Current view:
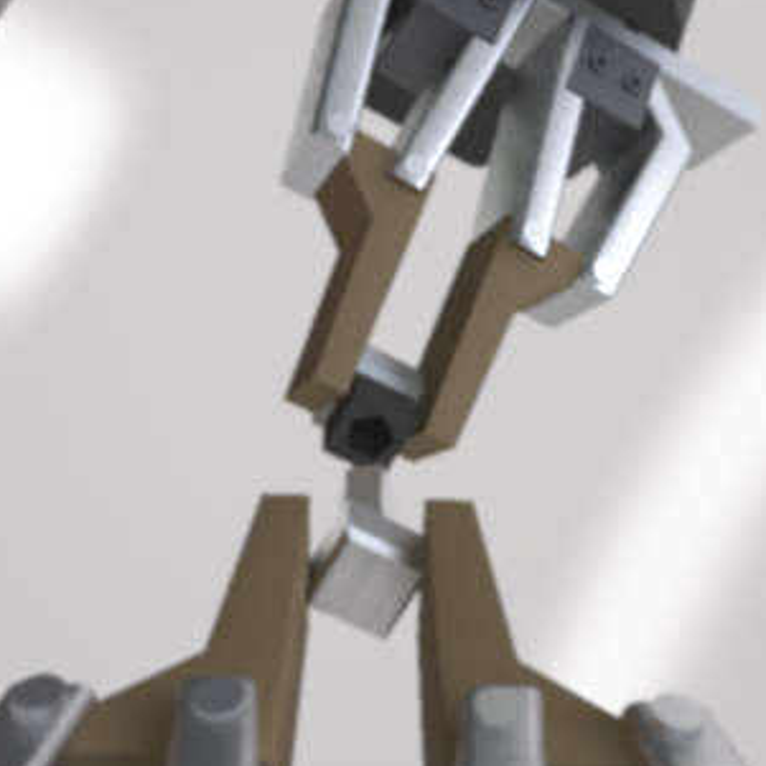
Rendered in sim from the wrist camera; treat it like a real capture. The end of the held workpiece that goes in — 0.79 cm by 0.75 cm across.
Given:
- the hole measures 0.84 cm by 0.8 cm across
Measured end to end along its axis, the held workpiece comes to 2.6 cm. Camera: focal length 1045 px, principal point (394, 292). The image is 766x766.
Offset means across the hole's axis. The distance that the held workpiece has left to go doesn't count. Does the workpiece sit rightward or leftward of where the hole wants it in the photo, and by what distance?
Leftward, 1.0 mm
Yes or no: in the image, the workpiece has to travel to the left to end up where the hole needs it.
No
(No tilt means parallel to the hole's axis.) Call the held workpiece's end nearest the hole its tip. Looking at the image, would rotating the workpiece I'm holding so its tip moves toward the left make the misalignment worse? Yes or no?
No
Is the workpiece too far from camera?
No
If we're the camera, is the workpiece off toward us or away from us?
toward us
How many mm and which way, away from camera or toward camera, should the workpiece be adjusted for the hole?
4.1 mm away from the camera.
